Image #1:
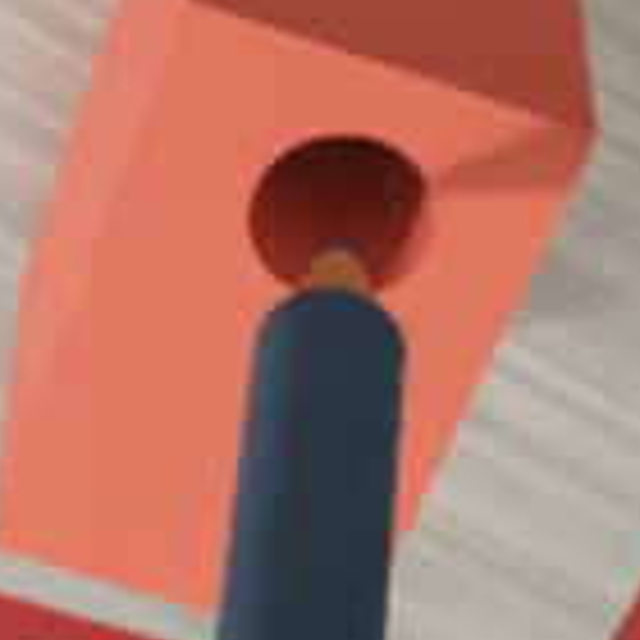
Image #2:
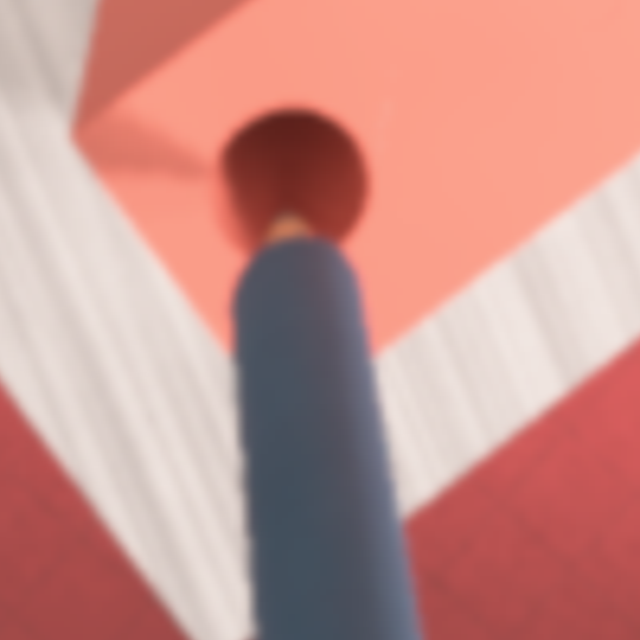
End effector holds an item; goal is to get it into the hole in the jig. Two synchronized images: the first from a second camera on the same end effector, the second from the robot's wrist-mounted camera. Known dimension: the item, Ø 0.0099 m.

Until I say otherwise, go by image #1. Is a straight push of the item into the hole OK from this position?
Not yet. Tilt the item's rear end 3.5 degrees right and 3.8 degrees toward the camera, pivoting on its leading end. Then slide it straight in.
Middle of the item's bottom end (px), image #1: [340, 242]
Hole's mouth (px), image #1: [341, 219]
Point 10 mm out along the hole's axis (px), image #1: [341, 296]
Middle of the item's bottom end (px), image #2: [286, 219]
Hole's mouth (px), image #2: [290, 186]
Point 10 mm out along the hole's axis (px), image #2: [286, 255]
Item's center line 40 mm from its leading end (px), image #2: [324, 536]
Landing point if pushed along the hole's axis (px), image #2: [287, 192]
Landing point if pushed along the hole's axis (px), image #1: [340, 212]
